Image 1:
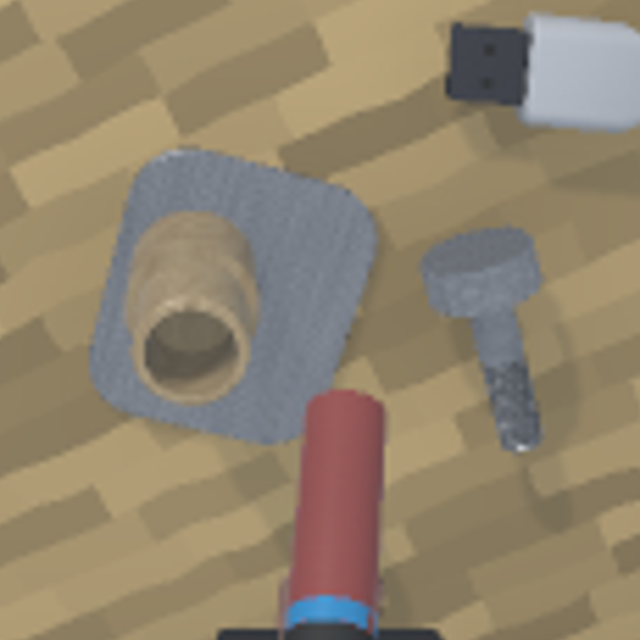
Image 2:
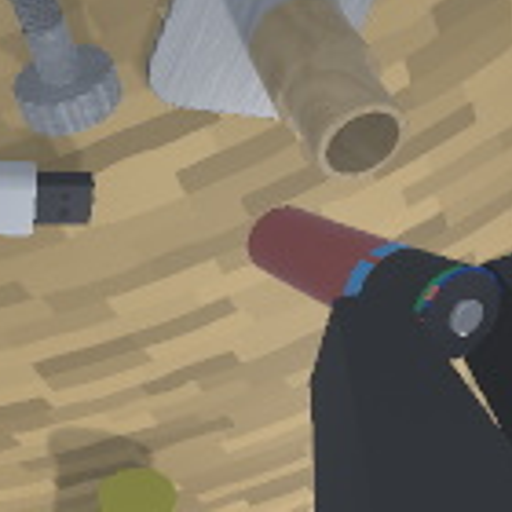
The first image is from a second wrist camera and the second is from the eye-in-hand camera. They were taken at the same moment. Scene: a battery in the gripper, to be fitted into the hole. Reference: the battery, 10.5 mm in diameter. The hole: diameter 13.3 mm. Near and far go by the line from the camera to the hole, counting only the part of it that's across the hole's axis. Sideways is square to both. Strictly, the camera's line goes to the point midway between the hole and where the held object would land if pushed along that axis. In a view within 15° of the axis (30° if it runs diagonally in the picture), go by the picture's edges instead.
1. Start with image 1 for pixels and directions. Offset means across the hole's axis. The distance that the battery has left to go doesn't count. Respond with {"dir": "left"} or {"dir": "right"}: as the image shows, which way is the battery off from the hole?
{"dir": "right"}
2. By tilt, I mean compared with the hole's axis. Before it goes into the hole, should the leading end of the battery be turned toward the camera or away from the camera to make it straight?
away
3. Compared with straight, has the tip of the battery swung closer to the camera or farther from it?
closer
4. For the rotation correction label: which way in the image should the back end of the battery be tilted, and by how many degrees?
Right, 10°
